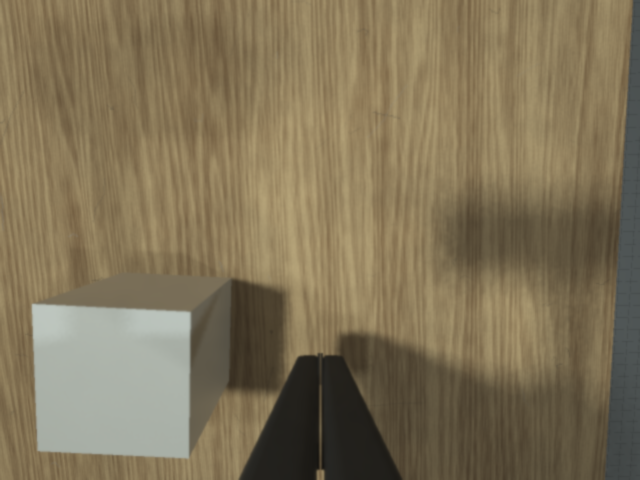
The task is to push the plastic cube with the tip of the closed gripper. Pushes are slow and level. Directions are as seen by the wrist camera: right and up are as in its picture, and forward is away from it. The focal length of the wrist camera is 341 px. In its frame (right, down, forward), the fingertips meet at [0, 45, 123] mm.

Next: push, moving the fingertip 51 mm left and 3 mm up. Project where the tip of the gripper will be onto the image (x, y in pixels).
[177, 355]

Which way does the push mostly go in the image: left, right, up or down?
left

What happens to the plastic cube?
It slides along with almost no turn.
